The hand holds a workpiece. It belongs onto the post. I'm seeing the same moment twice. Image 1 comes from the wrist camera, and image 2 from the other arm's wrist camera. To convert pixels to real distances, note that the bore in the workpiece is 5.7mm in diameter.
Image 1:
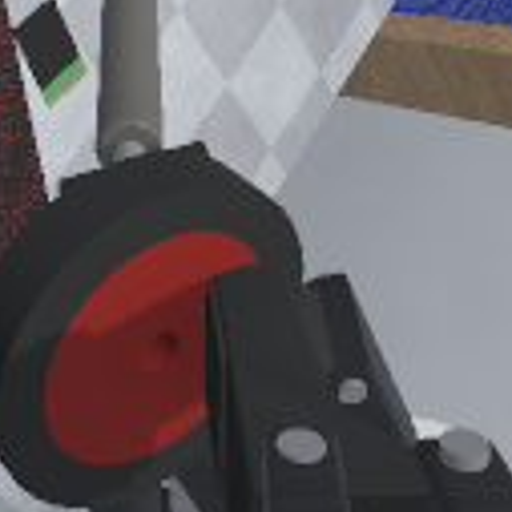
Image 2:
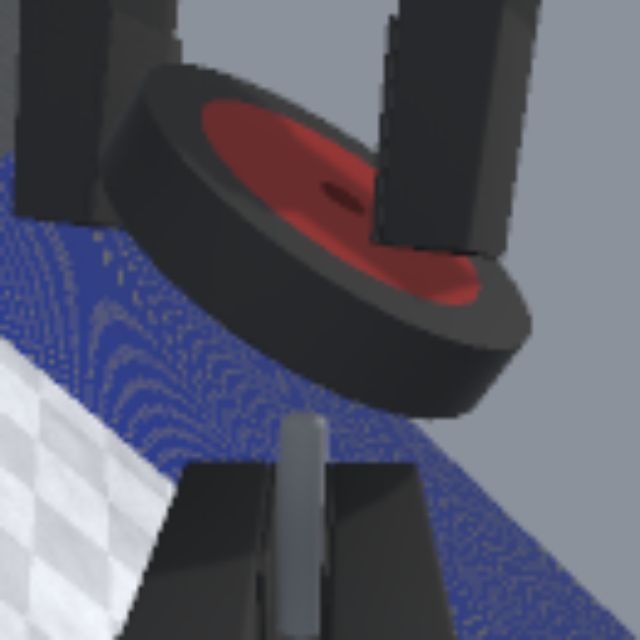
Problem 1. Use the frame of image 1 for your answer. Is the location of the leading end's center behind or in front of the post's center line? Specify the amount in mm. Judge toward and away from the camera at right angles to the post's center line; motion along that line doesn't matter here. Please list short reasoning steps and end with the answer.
Image 1: leading end at (117, 309), post at (129, 243)
Image 2: leading end at (292, 271), post at (303, 415)
Let g be the gap along the axis, d the offset away from image 1's camera, and s the offset to the right in image 1
s ≈ -1.6 mm
In image 1 it looks 8.6 mm out along the axis: 0.6 g + 0.8 d + 0.01 s = 8.6
In image 2 it looks 15.1 mm out along the axis: 0.96 g - 0.25 d - 0.09 s = 15.1
Solving: g = 15.4 mm, d = -0.8 mm
Answer: in front, 0.8 mm
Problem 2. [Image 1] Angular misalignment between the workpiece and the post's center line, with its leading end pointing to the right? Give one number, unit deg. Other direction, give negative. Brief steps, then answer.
Leading end at (117, 309)
10 mm back along its center line: (162, 352)
If it were straight, that would be at (117, 361)
The difference has a component of 45.2 px to the right
At about 8.0 px/mm, that's 45.2 / 8.0 = 5.6 mm
Its rear end leans asin(5.6 / 10) = 34° that way, so its leading end points to the left
Answer: -34
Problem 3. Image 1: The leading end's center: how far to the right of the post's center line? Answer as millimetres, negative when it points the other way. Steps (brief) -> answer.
Leading end at (117, 309), post at (129, 243)
Gap along the axis ≈ 15.3 mm
Pushed straight on, it lands at (118, 239)
Its miss has a component of 11.1 px to the left
Scale that way ≈ 6.98 px/mm
Offset = 11.1 / 6.98 = 1.6 mm
Answer: -1.6
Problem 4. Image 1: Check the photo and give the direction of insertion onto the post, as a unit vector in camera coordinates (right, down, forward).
[0.01, -0.47, 0.88]
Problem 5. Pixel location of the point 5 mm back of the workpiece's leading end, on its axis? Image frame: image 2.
(318, 234)
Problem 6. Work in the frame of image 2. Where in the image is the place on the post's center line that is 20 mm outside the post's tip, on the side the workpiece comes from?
(305, 228)
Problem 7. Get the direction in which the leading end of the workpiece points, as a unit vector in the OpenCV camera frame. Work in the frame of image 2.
[-0.55, 0.78, 0.30]
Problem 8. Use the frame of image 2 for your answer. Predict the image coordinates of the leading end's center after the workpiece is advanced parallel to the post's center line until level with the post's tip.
(291, 412)
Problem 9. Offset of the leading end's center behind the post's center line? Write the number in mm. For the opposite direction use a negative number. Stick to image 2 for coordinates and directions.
1.2
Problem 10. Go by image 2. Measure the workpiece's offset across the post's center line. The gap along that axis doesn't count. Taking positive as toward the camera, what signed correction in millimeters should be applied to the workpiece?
+1.2 mm
